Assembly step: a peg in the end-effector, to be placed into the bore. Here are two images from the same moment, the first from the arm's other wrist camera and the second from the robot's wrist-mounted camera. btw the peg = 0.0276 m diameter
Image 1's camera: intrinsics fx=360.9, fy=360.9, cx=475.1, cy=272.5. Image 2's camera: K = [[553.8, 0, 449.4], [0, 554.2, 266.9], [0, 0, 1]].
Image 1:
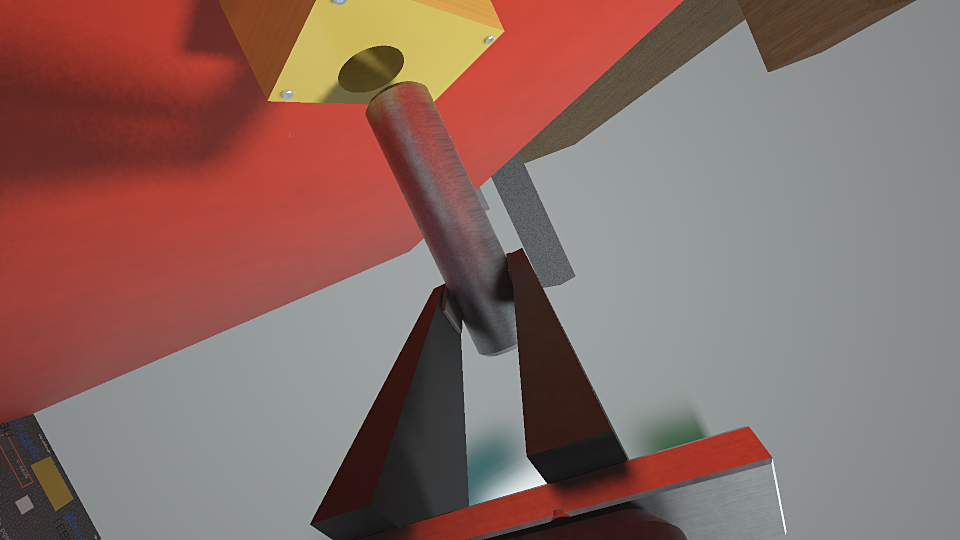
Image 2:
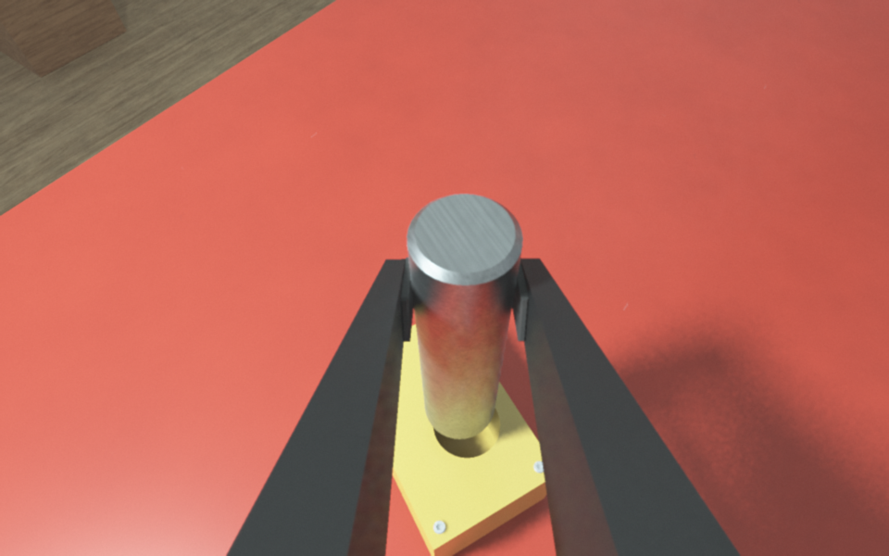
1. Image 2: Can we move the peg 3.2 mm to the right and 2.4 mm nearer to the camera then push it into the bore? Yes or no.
Yes. It's already straight, so go ahead.
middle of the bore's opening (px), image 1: [372, 70]
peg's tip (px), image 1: [395, 99]
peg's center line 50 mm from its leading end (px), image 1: [448, 211]
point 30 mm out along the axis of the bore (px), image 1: [404, 139]
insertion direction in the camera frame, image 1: [-0.43, -0.90, -0.04]
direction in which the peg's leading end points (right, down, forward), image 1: [-0.43, -0.90, -0.04]
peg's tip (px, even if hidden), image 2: [459, 406]
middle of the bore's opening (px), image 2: [466, 424]
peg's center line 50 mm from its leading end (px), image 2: [461, 348]
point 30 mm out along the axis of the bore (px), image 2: [468, 396]
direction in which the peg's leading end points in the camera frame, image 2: [0.00, 0.58, 0.82]
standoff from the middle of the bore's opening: 13.3 mm
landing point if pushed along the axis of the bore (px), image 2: [459, 417]
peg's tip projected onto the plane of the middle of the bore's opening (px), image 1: [381, 69]
